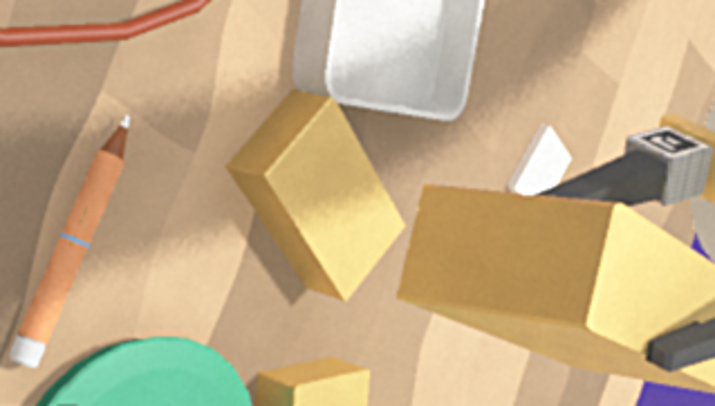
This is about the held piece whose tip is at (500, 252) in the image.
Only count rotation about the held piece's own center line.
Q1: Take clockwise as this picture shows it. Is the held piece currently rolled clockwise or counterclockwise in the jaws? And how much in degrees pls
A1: 19.0° counterclockwise

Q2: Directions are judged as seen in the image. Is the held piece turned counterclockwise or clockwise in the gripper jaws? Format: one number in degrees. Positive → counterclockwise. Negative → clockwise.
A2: 19.0

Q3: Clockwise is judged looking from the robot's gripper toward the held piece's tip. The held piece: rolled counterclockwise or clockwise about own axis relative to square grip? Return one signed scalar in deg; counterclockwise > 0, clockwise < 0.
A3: -19.0
